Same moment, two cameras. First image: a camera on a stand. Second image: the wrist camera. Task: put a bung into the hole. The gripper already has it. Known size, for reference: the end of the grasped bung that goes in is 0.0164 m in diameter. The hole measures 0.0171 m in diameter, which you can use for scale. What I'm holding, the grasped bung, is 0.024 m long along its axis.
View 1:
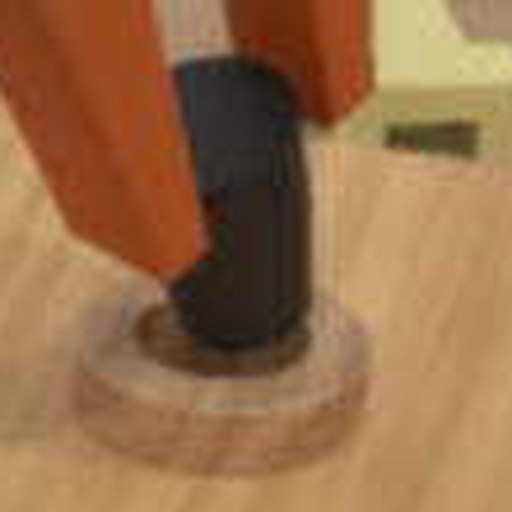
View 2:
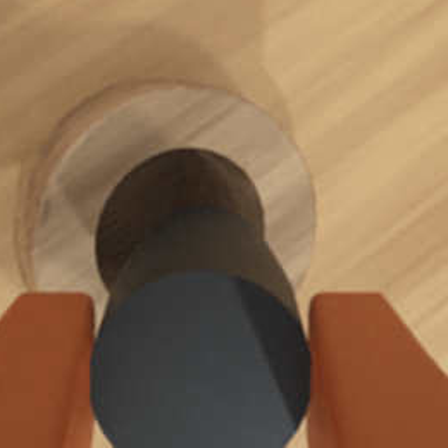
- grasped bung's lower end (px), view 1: (246, 302)
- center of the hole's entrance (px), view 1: (222, 335)
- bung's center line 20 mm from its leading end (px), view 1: (212, 150)
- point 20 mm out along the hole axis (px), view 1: (236, 145)
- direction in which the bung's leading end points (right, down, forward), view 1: [0.23, 0.55, 0.80]
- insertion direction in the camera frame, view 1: [-0.01, 0.77, 0.64]
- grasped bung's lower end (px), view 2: (202, 273)
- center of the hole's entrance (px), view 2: (181, 236)
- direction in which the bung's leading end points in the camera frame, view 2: [-0.06, -0.13, 0.99]
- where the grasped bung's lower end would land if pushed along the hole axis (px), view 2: (186, 259)
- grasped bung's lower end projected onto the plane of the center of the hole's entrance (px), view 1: (243, 342)
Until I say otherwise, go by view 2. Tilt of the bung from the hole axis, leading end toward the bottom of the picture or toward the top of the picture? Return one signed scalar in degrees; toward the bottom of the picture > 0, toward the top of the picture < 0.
-2
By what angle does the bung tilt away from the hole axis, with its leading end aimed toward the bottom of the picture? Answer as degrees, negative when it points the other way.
-2
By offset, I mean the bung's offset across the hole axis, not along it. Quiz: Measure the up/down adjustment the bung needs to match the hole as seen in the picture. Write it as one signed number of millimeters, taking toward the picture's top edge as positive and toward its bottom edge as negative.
+2.3 mm
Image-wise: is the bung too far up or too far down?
Too far down
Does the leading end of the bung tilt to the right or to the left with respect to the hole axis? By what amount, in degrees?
right, 21°
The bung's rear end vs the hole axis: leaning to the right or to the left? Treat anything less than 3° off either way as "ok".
left
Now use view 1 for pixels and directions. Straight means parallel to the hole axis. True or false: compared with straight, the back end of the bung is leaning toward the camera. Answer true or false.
true
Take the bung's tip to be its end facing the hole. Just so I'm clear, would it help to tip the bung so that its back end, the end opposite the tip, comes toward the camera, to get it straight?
No
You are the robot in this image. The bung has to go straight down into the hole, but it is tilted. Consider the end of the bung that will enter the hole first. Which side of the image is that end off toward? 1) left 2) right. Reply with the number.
2
